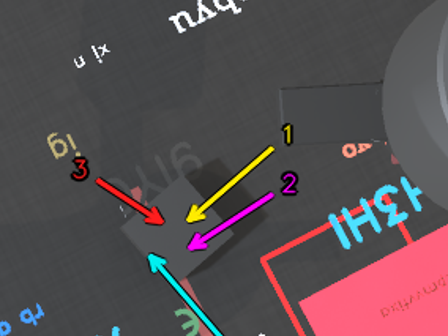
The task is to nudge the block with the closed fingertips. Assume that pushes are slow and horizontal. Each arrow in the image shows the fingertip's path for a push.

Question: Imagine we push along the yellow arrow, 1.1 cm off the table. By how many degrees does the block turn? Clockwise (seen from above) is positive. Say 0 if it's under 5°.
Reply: 0
